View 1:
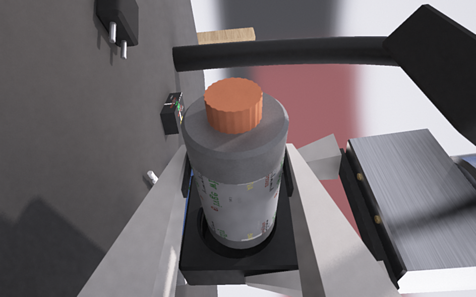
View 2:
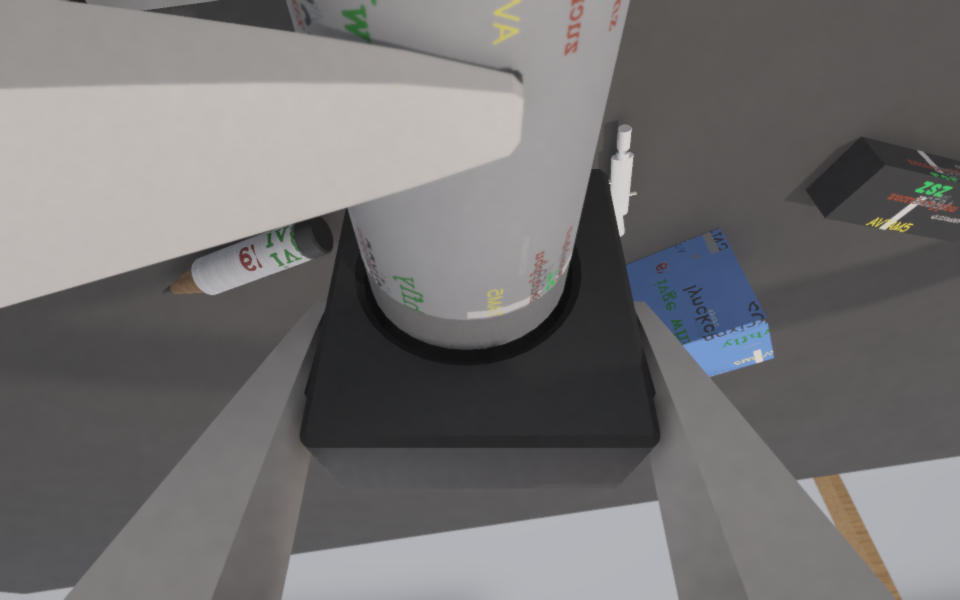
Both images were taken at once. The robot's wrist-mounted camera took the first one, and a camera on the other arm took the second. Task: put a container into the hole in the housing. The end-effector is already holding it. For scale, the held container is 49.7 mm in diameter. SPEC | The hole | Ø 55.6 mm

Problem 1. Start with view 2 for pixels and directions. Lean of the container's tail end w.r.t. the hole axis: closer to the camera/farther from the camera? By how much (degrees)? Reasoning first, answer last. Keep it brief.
Leading end at [468, 269]
50 mm back along its center line: [463, 92]
If it were straight, that would be at [462, 96]
The difference has a component of 3.3 px farther from the camera
At about 3.4 px/mm, that's 3.3 / 3.4 = 1.0 mm
Its tail end leans asin(1.0 / 50) = 1° that way, so its leading end points closer to the camera
Answer: 1° farther

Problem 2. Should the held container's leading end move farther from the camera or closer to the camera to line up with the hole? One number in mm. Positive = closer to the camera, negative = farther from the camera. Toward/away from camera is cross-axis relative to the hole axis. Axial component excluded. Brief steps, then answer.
View 2: leading end at [468, 269], hole at [468, 264]
View 1: leading end at [240, 216], hole at [236, 217]
Let g be the gap along the axis, d the offset away from view 2's camera, and s the offset to the right in view 2
s ≈ 0.0 mm
In view 2 it looks -1.4 mm out along the axis: 0.62 g + 0.79 d = -1.4
In view 1 it looks 3.1 mm across the axis (right is positive): -1.0 d = 3.1
Solving: g = 1.7 mm, d = -3.1 mm
Answer: -3.1
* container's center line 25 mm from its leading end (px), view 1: [239, 198]
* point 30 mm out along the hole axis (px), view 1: [235, 195]
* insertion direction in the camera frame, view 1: [0.02, 0.68, 0.73]
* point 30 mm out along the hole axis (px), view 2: [465, 177]
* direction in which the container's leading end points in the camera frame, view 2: [0.00, 0.58, 0.82]
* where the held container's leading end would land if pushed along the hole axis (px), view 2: [468, 273]
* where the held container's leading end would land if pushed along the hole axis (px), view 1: [240, 217]
